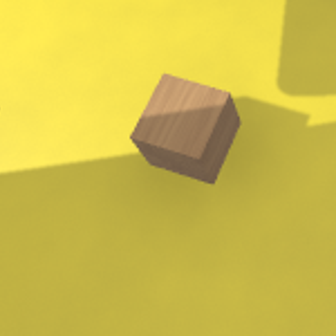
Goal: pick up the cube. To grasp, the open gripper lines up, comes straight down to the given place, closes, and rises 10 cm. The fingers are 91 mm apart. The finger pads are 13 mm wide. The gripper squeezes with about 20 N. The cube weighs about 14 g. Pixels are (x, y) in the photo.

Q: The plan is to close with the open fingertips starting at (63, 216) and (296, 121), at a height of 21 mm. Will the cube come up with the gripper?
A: No.
